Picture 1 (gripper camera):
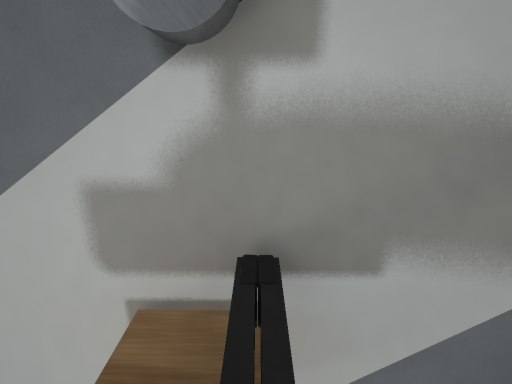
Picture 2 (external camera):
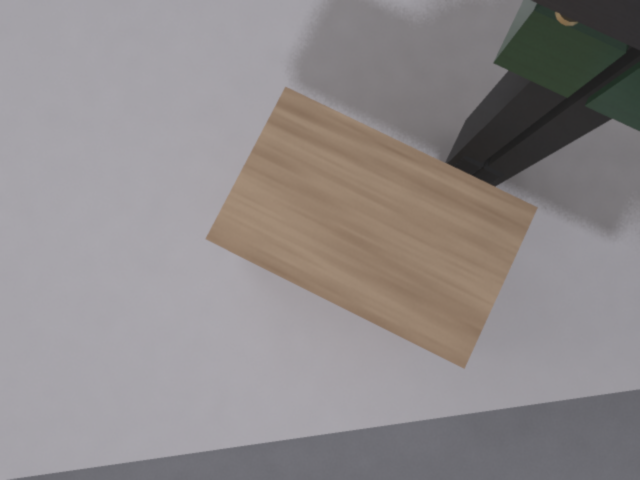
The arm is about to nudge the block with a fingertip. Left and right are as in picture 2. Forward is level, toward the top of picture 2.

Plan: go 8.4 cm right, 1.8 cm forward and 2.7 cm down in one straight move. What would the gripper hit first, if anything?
The table
